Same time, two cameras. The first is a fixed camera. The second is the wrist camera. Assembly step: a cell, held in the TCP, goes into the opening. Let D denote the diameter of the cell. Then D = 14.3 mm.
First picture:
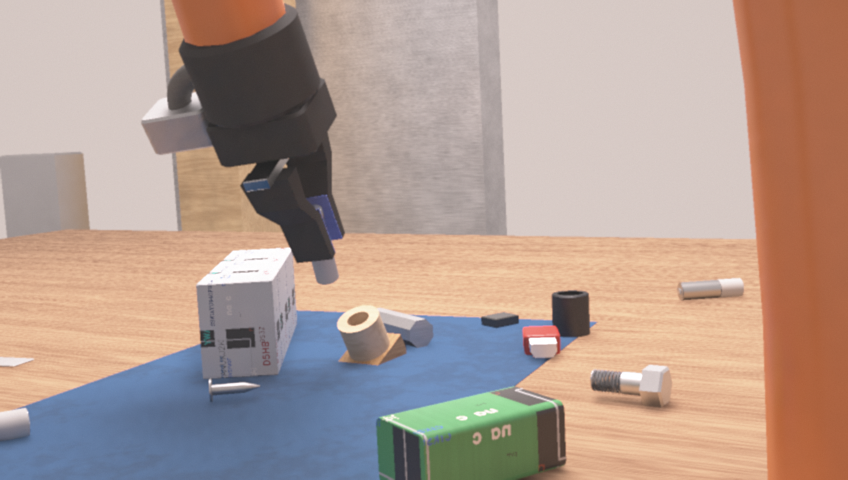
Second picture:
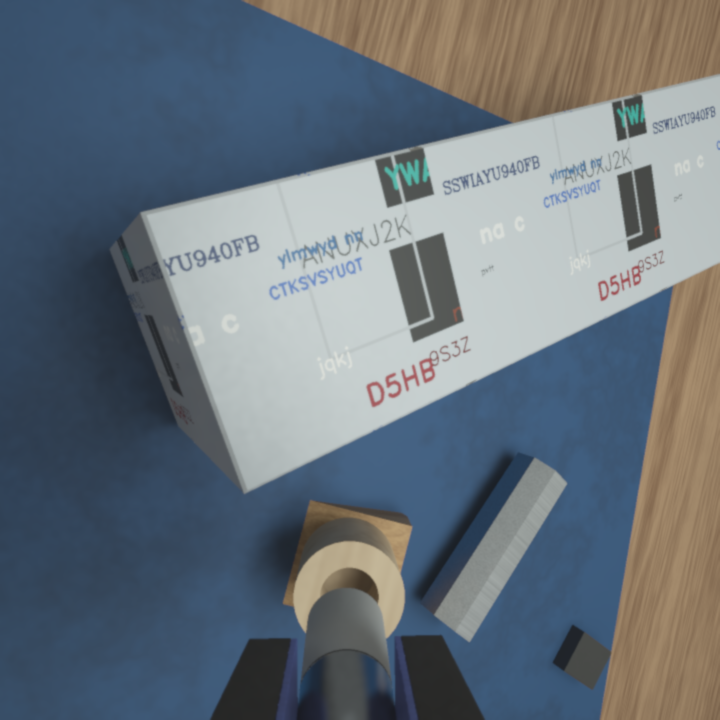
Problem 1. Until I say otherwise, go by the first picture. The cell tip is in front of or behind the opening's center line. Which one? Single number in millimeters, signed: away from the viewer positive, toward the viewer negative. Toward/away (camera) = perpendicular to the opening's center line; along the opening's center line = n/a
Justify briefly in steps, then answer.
The first picture: leading end at [327, 278], opening at [357, 318]
The second picture: leading end at [345, 622], opening at [349, 597]
Let g be the gap along the axis, d the offset away from the first picture's camera, and s the offset to the right in the first picture
s ≈ -8.1 mm
In the first picture it looks 29.9 mm out along the axis: 0.85 g + 0.53 d = 29.9
In the second picture it looks -0.9 mm across the axis (right is positive): 0.9 d + 0.44 s = -0.9
Solving: g = 33.3 mm, d = 3.0 mm
Answer: 3.0
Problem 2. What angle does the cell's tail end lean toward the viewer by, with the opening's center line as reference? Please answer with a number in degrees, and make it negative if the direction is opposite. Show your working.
If it were straight, the cell would be seen about 61° from end-on
It's seen about 57° from end-on
Its tail end leans 61 - 57 = 4° toward the viewer, so its leading end points away from the viewer
Answer: 4
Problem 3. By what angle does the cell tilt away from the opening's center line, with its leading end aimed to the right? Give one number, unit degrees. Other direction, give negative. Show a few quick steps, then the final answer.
Leading end at [327, 278]
10 mm back along its center line: [324, 265]
If it were straight, that would be at [322, 265]
The difference has a component of 1.9 px to the right
At about 1.64 px/mm, that's 1.9 / 1.64 = 1.2 mm
Its tail end leans asin(1.2 / 10) = 7° that way, so its leading end points to the left
Answer: -7
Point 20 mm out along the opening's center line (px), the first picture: [347, 293]
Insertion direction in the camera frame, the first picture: [0.28, 0.83, 0.49]
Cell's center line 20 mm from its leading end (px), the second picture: [346, 698]
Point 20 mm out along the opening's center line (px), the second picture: [351, 634]
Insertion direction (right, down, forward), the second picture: [-0.03, 0.02, 1.00]
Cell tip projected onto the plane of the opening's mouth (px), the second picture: [343, 562]
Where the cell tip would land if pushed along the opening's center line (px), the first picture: [345, 321]
